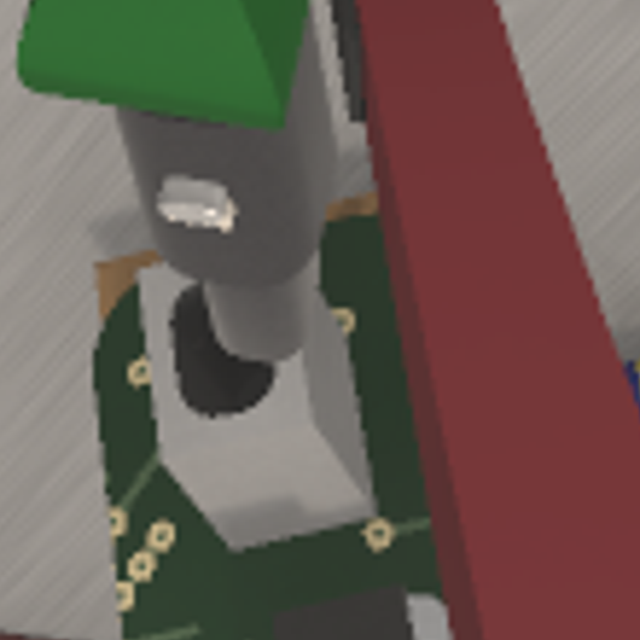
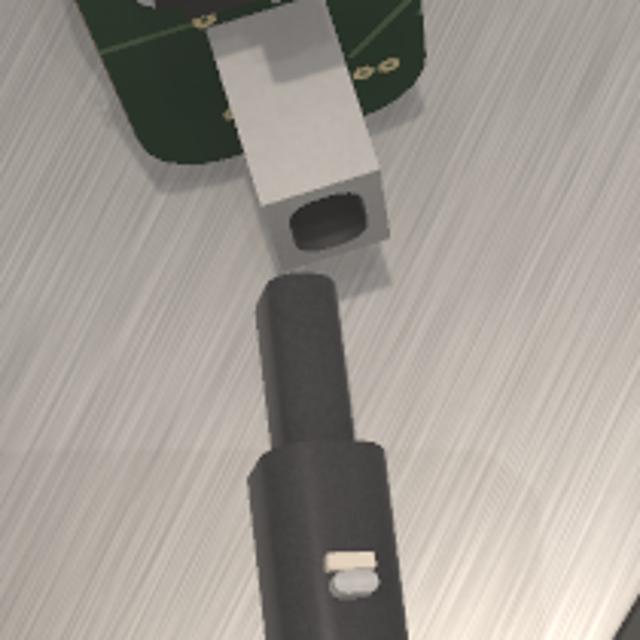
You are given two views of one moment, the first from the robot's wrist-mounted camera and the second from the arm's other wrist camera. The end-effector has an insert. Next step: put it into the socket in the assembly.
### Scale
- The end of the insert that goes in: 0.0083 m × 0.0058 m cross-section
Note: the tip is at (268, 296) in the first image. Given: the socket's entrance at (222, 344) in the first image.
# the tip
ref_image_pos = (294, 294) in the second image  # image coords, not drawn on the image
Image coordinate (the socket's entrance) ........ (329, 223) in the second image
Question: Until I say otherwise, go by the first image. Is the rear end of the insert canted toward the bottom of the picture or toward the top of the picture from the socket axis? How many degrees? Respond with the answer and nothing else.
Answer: 0.9° up
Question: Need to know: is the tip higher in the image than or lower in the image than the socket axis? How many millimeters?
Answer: 0.3 mm higher
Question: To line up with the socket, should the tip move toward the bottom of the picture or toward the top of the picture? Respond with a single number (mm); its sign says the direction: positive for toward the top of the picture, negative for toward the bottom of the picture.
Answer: -0.3
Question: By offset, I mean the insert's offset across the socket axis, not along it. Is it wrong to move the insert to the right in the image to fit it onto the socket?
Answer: Yes
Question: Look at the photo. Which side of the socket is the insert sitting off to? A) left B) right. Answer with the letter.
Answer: B
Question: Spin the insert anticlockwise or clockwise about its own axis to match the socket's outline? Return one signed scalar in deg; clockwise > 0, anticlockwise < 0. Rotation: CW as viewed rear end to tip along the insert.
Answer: -20.1
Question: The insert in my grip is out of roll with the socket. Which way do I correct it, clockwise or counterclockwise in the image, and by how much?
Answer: Counterclockwise, by 20.1°.
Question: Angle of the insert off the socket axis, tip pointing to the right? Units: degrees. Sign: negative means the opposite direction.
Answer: -10.1
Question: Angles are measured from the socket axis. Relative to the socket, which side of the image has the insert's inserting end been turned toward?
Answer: Left
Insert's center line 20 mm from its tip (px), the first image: (231, 135)
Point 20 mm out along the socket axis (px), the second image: (401, 451)
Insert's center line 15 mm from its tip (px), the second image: (316, 474)
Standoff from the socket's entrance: 5.0 mm
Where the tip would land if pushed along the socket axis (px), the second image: (276, 237)
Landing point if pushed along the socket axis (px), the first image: (291, 330)
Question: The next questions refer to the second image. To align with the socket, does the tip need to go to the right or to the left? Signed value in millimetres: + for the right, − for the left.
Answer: 4.4
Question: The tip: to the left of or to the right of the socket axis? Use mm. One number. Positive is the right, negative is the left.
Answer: -4.4
